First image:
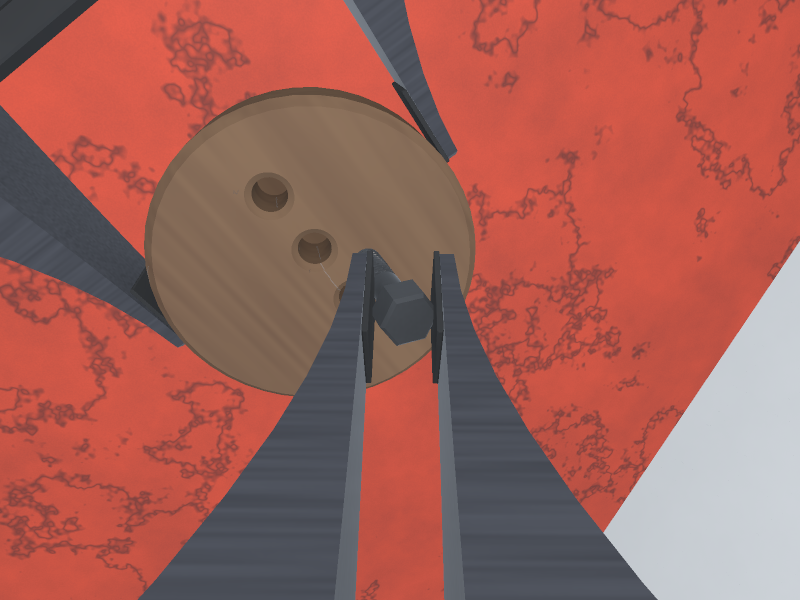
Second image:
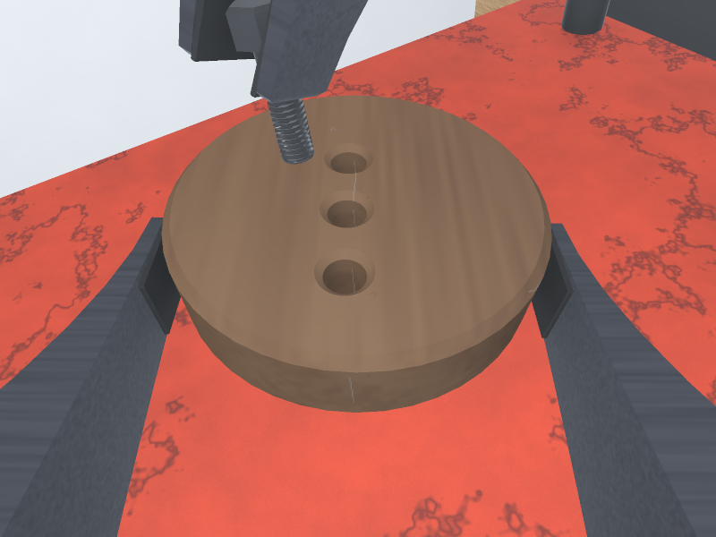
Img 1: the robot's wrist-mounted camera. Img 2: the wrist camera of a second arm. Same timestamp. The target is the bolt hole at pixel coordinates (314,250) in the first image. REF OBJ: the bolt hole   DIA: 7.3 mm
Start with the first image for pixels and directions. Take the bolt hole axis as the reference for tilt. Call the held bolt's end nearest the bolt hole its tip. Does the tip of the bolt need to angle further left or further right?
Further right
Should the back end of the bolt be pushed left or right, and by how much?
Left, 12°
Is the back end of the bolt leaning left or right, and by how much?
Right, 12°
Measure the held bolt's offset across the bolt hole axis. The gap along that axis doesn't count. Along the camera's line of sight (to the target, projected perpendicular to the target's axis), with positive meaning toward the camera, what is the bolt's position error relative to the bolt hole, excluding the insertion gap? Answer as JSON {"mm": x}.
{"mm": -0.8}
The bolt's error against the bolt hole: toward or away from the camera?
Away
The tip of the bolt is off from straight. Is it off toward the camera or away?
toward
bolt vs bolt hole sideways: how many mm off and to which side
10.5 mm, right
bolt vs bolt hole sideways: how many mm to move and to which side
10.5 mm, left
